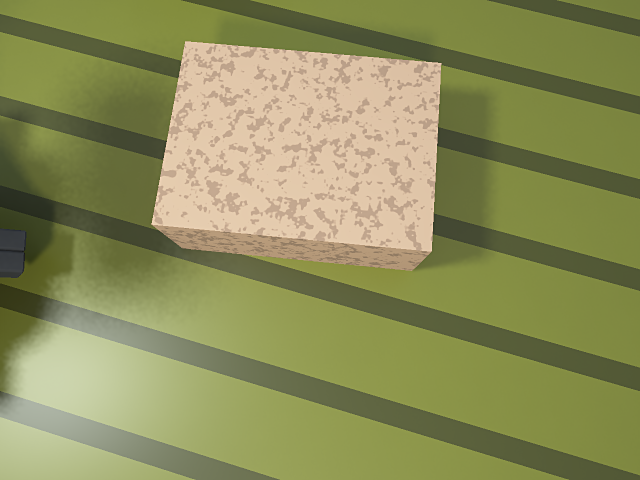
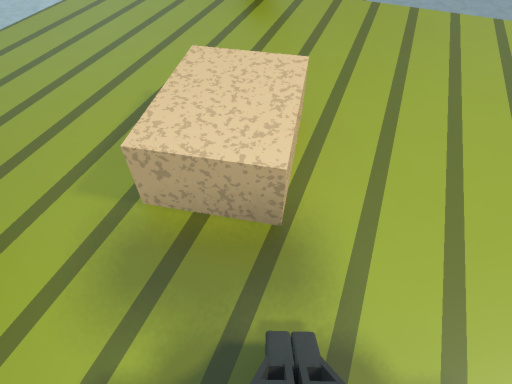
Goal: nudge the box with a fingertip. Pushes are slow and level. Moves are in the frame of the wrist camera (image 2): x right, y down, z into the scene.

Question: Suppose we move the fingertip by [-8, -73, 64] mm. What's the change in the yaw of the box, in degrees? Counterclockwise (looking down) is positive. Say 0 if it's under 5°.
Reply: 17
